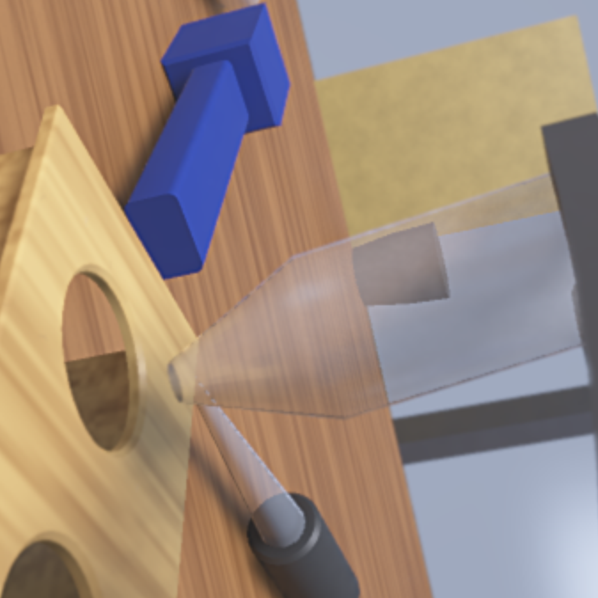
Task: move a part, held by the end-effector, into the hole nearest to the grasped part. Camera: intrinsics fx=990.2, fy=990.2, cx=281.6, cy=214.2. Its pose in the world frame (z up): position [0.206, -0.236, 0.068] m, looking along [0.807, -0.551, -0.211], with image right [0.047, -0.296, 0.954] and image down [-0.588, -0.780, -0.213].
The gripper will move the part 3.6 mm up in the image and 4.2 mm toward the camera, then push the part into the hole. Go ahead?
No. That move goes the wrong way. Tilt the part's back end 6.5° down in the image and 6.7° toward the camera, pivoting on its tip. Shift the part 3.6 mm up in the image and 4.2 mm away from the camera. Then slide it straight in.

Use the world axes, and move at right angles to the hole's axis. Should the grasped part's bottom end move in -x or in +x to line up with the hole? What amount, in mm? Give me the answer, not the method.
5.5 mm +x

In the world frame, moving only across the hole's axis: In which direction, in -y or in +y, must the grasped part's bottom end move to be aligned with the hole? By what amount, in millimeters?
0.1 mm -y

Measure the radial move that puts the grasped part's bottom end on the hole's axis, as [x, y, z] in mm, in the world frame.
[5.5, -0.1, 0.0]

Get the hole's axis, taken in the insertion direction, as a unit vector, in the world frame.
[0.00, 0.00, -1.00]
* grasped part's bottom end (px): x=175, y=382
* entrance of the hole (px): x=107, y=358
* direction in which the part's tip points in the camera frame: [-0.95, 0.31, 0.08]
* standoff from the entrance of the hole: 8.3 mm
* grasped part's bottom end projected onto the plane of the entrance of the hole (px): x=96, y=397
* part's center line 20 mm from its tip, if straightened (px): x=375, y=344
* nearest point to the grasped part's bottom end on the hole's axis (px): x=182, y=343
